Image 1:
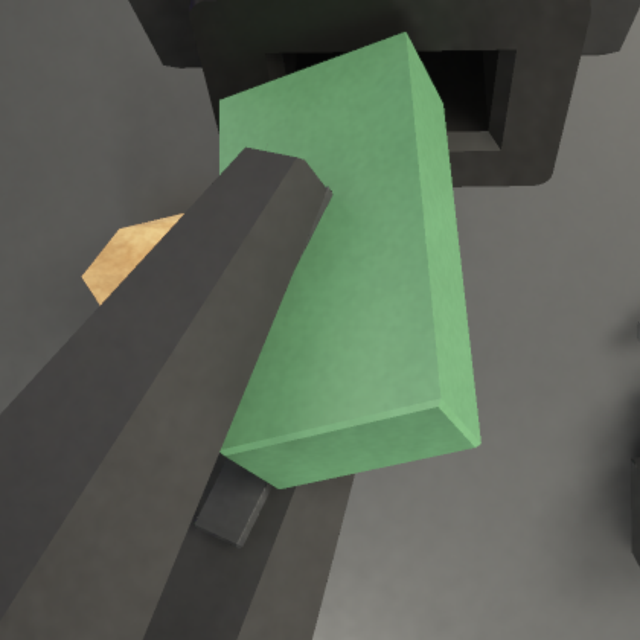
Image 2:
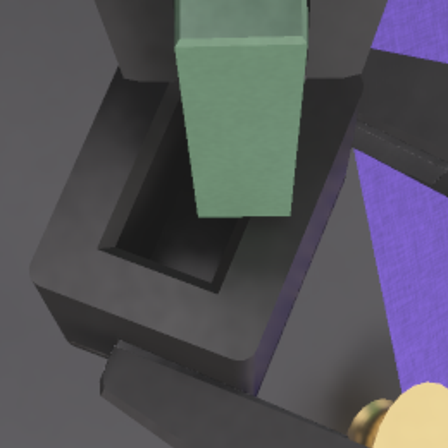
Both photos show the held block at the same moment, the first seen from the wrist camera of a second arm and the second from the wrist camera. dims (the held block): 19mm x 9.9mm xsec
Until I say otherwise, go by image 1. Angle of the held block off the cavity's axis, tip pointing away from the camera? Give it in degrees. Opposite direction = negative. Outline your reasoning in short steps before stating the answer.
If it were straight, the held block would be seen about 48° from end-on
It's seen about 47° from end-on
Its tail end leans 48 - 47 = 1° nearer to the camera, so its tip points further from the camera
Answer: 1
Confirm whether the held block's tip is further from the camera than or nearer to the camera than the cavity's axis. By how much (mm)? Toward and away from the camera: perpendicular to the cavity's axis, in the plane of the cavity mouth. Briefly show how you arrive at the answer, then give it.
Image 1: tip at (332, 98), cavity at (391, 105)
Image 2: tip at (243, 133), cavity at (197, 177)
Let g be the gap along the axis, d the offset away from image 1's camera, and s the offset to the right in image 1
s ≈ -5.7 mm
In image 1 it looks -0.7 mm out along the axis: 0.75 g + 0.66 d + 0.03 s = -0.7
In image 2 it looks 5.5 mm across the axis (right is positive): -0.87 d - 0.49 s = 5.5
Solving: g = 2.0 mm, d = -3.1 mm
Answer: 3.1 mm nearer
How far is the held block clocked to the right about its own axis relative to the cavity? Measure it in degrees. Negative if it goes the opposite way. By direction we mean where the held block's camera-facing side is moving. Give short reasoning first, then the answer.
Across its tip, its midline runs from (249, 127) to (421, 67)
Matched to the cavity, that would run from (237, 103) to (427, 93)
So it's rolled about 22° to the left
Answer: -22
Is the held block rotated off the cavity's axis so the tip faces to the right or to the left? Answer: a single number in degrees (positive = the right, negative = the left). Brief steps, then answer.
Tip at (332, 98)
30 mm back along its center line: (347, 377)
If it were straight, that would be at (331, 380)
The difference has a component of 16.7 px to the right
At about 11.95 px/mm, that's 16.7 / 11.95 = 1.4 mm
Its tail end leans asin(1.4 / 30) = 3° that way, so its tip points to the left
Answer: -3
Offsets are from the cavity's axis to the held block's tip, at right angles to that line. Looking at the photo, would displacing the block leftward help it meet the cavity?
No
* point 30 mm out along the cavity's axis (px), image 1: (397, 375)
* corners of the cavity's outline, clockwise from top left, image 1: (282, 64), (500, 61), (489, 142), (294, 145)
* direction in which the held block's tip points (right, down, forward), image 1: [-0.07, -0.92, 0.39]
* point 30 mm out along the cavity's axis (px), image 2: (180, 18)
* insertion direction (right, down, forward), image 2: [0.04, 0.15, 0.99]
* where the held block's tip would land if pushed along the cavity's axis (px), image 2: (243, 142)
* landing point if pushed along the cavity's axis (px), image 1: (332, 82)
